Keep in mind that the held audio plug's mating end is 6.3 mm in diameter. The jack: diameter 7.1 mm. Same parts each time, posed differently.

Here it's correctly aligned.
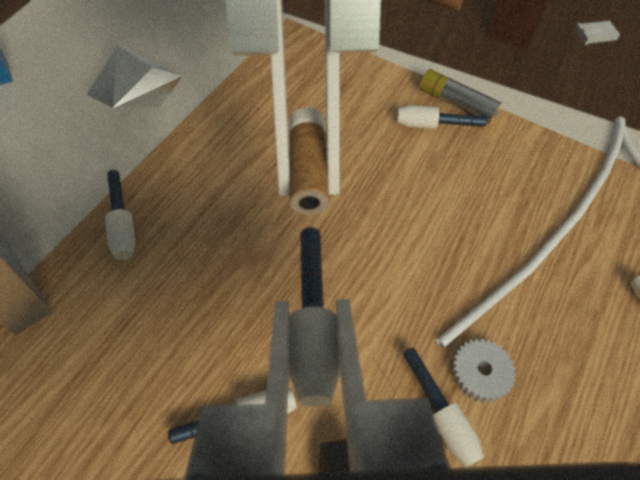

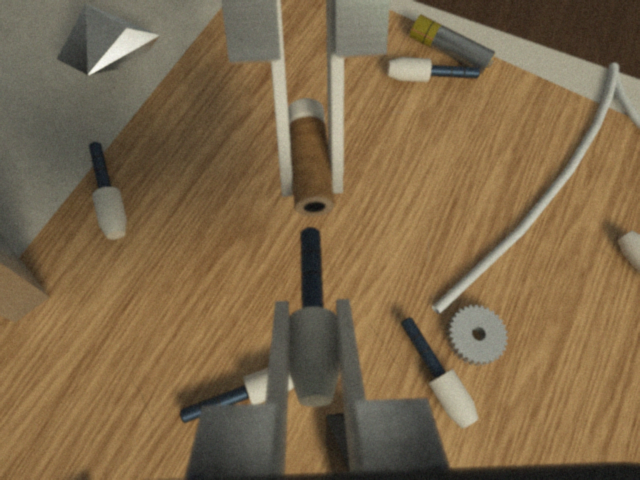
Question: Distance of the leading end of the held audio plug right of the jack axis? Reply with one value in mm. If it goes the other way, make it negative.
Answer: -2.0

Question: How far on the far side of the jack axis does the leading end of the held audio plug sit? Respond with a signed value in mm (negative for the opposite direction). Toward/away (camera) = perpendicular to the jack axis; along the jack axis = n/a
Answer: 0.0

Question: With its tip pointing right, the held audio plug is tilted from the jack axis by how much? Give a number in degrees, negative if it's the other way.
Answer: 2.7

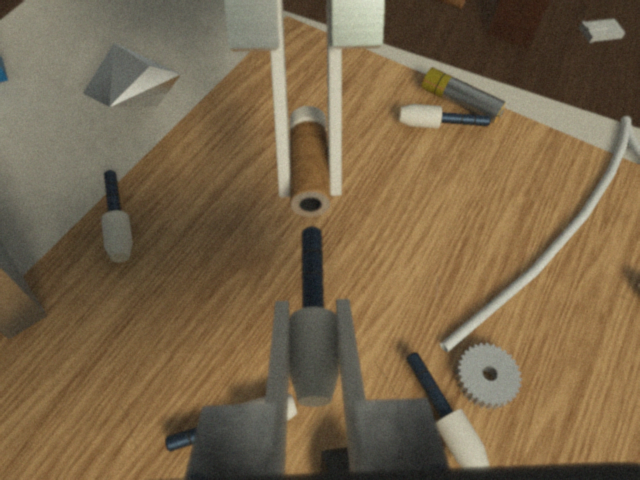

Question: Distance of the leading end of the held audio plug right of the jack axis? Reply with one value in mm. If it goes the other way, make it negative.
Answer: 0.1

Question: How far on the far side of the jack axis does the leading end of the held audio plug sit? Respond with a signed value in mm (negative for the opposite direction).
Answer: 3.7

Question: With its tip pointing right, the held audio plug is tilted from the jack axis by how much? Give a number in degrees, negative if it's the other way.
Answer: 0.7

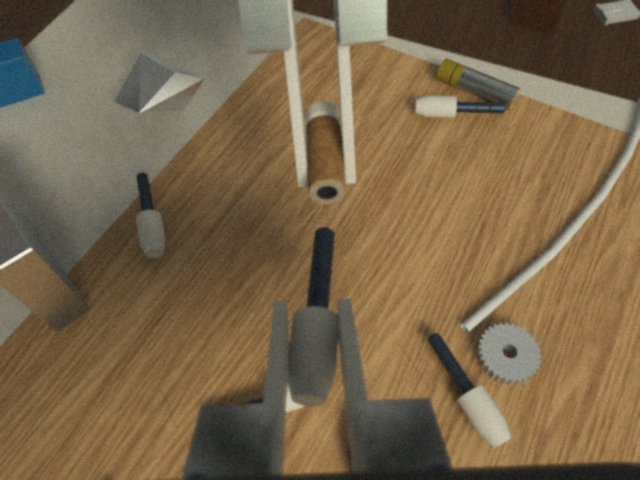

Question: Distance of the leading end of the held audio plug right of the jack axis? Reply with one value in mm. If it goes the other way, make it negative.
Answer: -1.3

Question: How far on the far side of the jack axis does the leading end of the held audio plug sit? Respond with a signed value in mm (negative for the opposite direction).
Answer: -3.1

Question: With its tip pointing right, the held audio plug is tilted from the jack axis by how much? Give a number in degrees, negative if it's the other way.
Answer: 6.9
